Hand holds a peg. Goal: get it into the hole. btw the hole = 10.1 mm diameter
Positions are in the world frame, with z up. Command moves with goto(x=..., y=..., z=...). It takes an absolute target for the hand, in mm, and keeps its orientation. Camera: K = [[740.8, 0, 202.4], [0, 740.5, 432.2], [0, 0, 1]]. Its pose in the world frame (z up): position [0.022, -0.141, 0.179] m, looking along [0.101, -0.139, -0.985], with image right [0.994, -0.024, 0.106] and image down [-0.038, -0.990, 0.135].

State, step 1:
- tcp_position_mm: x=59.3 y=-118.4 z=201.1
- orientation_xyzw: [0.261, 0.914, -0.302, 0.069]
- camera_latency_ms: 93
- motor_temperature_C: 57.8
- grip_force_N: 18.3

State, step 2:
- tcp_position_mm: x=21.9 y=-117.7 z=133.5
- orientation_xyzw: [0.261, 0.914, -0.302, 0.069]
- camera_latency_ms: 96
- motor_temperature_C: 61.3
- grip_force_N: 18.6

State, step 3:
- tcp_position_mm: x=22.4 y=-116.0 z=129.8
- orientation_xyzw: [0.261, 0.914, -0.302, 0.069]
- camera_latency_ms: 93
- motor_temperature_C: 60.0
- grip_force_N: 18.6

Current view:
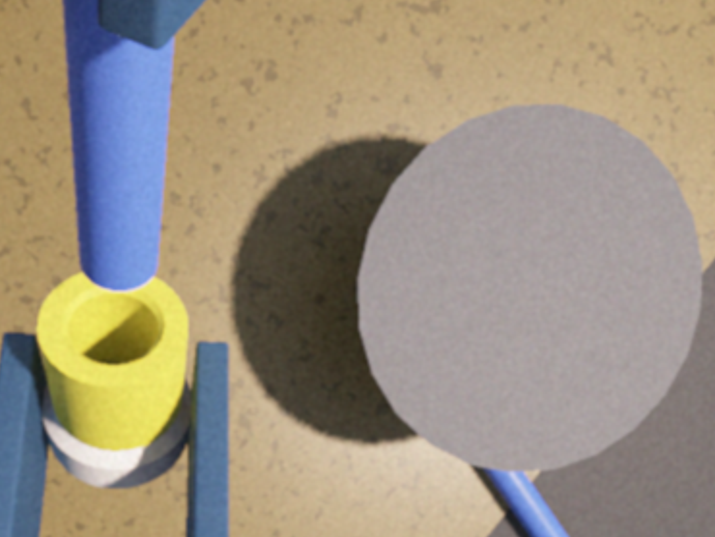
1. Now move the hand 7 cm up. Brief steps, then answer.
Now at x=22.4 y=-116.0 z=129.8
Move by x=0.0 y=0.0 z=70.0
x: 22.4 + 0.0 = 22.4
y: -116.0 + 0.0 = -116.0
z: 129.8 + 70.0 = 199.8
Answer: goto(x=22.4, y=-116.0, z=199.8)
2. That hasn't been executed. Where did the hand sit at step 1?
x=59.3 y=-118.4 z=201.1
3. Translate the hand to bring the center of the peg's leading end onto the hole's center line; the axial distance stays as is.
goto(x=21.6, y=-114.8, z=128.9)
